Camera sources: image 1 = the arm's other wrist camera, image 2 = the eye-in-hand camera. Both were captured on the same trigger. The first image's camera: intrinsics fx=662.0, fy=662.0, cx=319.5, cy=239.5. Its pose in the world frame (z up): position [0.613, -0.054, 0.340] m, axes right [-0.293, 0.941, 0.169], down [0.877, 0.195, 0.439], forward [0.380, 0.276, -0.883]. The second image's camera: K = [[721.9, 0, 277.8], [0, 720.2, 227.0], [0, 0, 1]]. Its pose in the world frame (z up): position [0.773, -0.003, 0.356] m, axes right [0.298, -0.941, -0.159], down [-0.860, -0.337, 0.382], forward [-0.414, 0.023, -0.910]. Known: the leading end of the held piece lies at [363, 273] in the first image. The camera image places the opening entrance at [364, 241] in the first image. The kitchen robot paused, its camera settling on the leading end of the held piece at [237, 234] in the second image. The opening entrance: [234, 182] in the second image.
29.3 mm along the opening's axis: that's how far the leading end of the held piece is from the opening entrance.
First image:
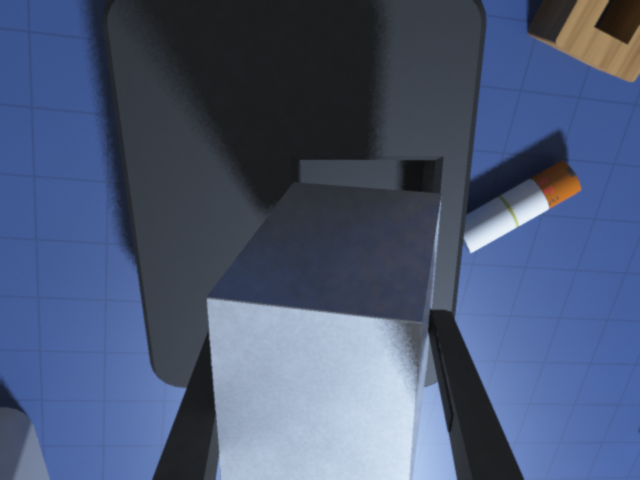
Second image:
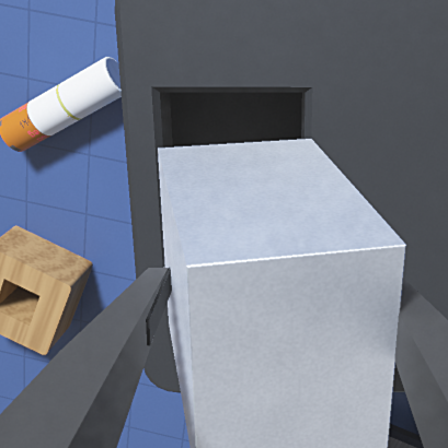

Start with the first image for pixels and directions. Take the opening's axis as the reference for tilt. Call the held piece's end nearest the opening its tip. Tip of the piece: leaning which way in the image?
Right
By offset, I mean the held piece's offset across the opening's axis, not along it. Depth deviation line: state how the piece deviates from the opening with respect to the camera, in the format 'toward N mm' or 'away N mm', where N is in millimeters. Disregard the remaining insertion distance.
toward 5 mm
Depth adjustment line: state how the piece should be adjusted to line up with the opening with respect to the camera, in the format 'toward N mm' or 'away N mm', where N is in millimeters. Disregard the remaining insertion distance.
away 5 mm
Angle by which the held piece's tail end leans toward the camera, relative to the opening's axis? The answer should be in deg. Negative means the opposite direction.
4
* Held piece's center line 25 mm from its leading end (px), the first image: [347, 318]
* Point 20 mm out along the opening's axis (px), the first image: [368, 271]
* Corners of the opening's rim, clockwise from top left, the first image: [297, 162], [436, 162], [424, 312], [300, 312]
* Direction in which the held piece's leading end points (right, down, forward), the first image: [0.22, -0.41, 0.89]
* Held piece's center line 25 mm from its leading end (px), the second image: [255, 277]
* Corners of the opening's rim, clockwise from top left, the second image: [158, 93], [305, 94], [302, 262], [168, 262]
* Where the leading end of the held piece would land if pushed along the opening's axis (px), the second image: [241, 196]
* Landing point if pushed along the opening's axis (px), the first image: [357, 228]
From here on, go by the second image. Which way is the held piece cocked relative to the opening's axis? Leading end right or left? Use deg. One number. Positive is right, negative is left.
-13
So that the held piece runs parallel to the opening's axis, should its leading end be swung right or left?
Right
